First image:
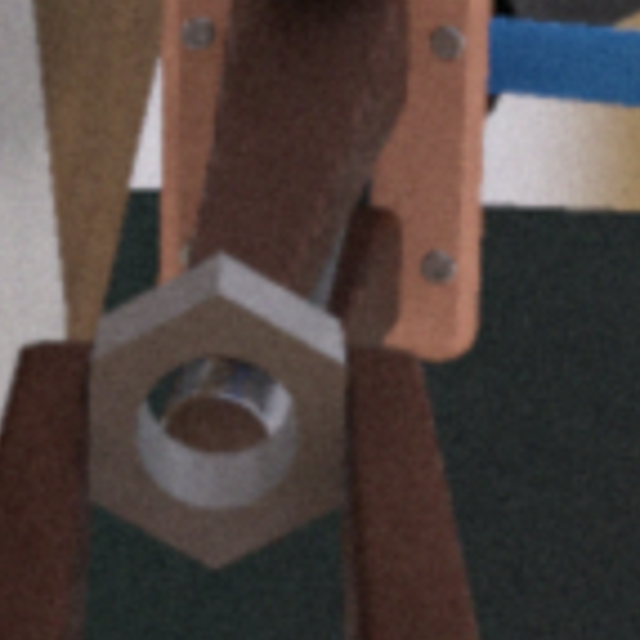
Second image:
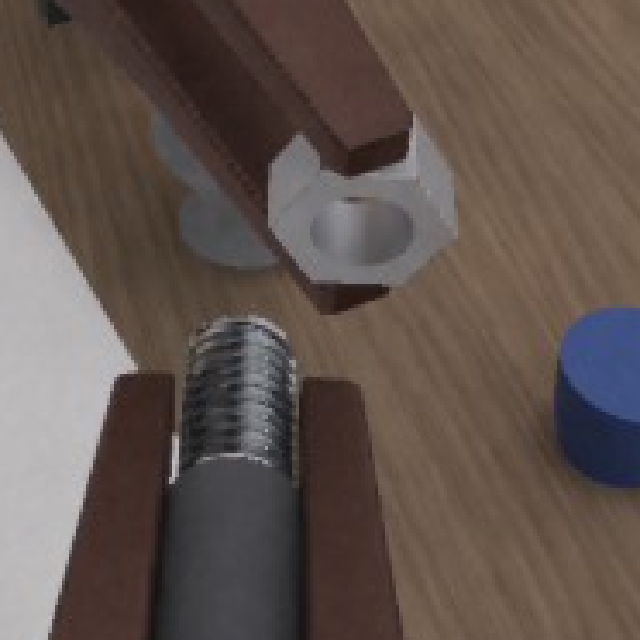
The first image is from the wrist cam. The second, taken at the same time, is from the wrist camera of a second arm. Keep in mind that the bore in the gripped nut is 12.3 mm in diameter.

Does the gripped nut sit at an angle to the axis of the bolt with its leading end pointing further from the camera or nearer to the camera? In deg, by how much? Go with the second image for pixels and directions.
7° further
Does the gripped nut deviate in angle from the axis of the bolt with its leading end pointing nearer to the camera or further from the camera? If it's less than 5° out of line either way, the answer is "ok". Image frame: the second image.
further
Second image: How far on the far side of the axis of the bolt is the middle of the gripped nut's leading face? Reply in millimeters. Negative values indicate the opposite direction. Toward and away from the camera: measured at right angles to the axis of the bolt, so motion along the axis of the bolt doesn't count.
-1.7
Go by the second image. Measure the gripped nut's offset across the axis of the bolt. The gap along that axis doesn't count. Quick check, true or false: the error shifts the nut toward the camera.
True
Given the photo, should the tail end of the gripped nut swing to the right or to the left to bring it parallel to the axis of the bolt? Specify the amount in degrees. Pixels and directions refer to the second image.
0°
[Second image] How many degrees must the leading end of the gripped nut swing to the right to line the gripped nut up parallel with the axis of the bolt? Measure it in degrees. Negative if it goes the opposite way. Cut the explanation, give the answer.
0
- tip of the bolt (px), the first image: (216, 453)
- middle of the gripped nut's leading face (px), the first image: (219, 383)
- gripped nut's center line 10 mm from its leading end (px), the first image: (217, 431)
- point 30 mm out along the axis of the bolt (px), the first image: (163, 610)
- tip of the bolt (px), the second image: (241, 351)
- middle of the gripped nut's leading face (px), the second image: (362, 232)
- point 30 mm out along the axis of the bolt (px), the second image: (249, 174)
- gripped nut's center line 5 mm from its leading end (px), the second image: (361, 200)
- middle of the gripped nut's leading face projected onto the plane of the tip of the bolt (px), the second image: (367, 341)
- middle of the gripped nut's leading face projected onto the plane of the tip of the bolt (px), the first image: (244, 313)
